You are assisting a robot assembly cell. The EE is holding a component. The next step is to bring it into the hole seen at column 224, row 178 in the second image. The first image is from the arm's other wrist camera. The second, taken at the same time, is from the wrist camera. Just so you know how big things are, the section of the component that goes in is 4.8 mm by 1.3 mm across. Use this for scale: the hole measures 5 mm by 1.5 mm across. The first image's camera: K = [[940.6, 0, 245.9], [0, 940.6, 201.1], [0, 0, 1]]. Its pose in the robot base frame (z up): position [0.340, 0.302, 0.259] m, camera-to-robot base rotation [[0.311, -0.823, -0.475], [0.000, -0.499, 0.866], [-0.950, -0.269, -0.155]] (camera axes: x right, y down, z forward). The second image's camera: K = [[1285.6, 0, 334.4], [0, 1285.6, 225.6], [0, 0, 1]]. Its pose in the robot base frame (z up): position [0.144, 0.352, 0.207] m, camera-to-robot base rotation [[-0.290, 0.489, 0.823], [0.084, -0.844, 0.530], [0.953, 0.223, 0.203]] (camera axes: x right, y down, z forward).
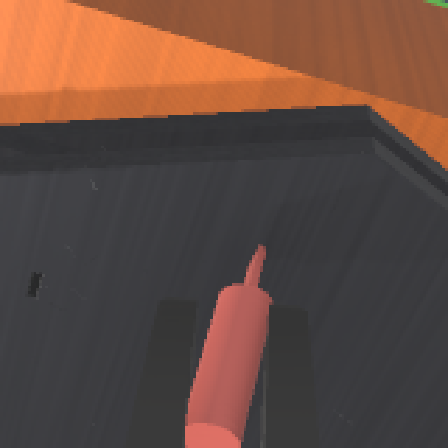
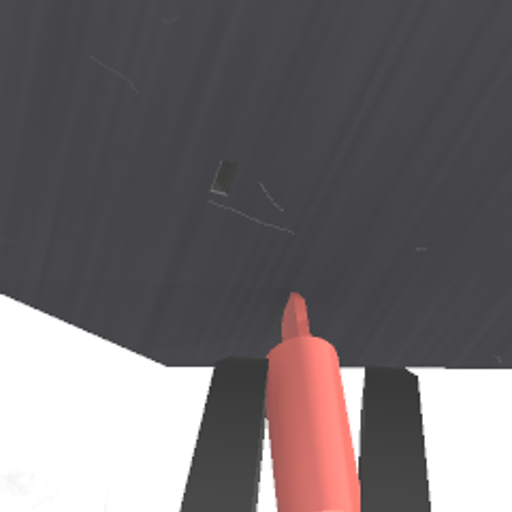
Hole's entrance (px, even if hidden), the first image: (293, 352)
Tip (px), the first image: (259, 251)
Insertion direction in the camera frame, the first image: [0.02, -0.56, 0.83]
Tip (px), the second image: (291, 302)
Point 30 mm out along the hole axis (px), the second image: (184, 454)
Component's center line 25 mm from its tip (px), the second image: (316, 480)
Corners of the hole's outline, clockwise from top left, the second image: (222, 161), (237, 164), (225, 194), (211, 190)
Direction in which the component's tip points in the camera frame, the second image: [-0.12, -0.64, 0.76]
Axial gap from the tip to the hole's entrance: 0.6 mm
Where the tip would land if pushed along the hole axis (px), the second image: (291, 298)
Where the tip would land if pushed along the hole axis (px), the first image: (259, 248)
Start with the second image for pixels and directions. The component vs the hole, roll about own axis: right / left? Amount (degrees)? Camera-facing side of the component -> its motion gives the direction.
Right, 2 degrees
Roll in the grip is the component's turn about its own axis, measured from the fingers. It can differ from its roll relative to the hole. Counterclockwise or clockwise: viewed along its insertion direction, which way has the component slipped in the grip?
It has slipped clockwise in the grip.
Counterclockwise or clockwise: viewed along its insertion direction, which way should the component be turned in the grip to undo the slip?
It should be turned counterclockwise in the grip.
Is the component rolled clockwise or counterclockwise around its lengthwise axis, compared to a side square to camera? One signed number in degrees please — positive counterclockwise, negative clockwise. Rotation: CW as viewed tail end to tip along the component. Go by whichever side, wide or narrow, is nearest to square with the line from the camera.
-23
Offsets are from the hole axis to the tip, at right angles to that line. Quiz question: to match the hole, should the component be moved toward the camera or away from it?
Toward it
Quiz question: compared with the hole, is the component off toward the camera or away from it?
Away from it
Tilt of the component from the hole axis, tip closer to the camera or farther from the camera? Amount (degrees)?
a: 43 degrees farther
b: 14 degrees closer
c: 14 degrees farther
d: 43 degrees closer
c
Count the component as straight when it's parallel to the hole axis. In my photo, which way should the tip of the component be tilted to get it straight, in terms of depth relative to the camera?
Toward the camera
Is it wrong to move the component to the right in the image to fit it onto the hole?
Yes
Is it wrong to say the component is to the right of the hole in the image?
No
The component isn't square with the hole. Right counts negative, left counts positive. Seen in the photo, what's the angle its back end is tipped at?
-9°
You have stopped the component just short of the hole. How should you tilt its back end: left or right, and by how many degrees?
Left, 9°
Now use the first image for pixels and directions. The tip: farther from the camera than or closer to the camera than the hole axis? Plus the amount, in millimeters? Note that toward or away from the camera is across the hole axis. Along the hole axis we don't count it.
Closer, 21.2 mm
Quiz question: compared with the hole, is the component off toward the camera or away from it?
Toward it
